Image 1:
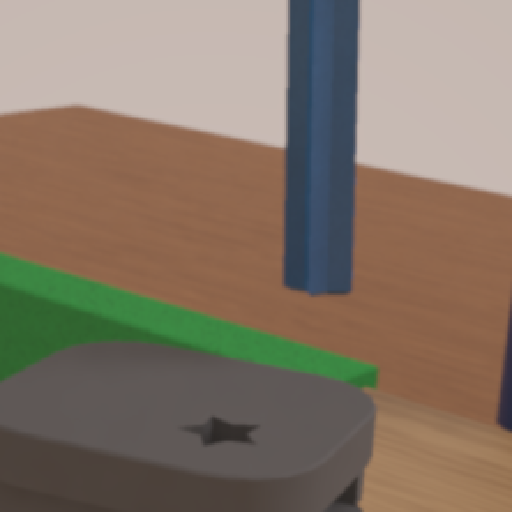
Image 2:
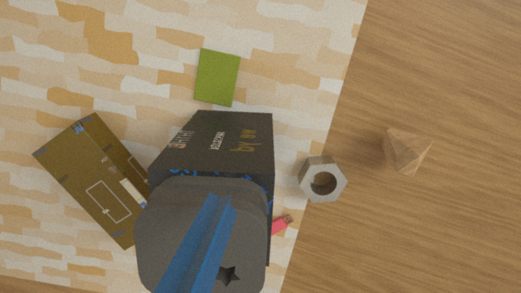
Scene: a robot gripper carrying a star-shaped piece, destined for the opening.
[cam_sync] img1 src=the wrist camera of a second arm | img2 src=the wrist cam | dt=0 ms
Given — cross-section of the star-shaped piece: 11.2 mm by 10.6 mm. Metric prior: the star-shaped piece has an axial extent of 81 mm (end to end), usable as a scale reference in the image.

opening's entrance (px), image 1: [222, 431]
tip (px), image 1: [321, 291]
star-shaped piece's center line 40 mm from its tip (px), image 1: [327, 24]
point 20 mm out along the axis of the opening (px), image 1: [231, 289]
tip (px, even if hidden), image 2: [220, 205]
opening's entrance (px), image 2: [226, 275]
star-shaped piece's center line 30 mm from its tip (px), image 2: [193, 267]
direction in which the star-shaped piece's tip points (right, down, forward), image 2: [0.10, -0.31, 0.95]
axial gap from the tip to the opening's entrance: 11 mm
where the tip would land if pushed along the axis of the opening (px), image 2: [225, 189]
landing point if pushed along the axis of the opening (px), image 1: [315, 355]

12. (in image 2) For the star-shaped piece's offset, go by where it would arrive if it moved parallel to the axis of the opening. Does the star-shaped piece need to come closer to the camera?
No.

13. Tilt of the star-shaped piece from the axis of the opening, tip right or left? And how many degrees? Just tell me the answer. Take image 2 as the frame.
right, 5°

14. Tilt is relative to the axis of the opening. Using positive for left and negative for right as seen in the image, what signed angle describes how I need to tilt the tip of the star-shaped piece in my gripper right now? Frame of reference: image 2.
5°

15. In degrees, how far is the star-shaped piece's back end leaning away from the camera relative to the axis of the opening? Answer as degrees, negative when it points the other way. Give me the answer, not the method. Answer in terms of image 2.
-1
